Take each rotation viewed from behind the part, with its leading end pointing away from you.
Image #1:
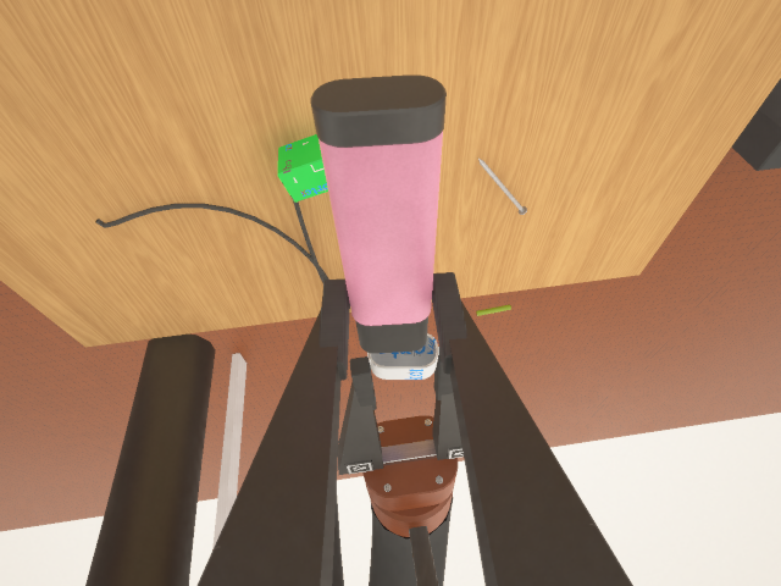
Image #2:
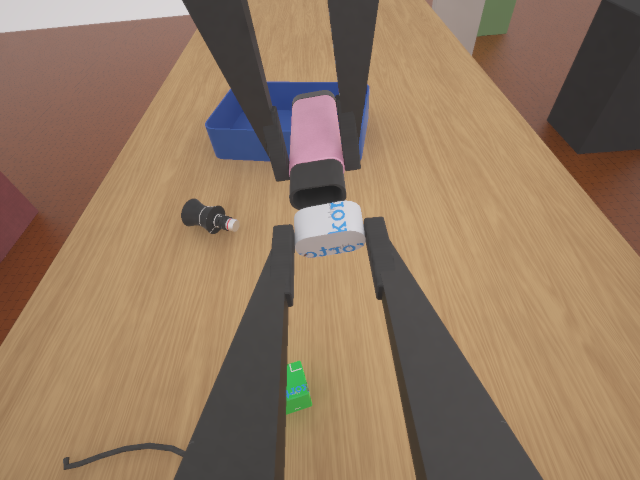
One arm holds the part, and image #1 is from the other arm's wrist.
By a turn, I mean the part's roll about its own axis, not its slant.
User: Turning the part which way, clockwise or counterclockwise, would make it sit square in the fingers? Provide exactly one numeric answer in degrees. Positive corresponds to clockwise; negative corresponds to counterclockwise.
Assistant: 9
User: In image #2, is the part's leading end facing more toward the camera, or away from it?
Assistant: away
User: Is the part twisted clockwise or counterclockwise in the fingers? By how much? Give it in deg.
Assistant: counterclockwise, 9°
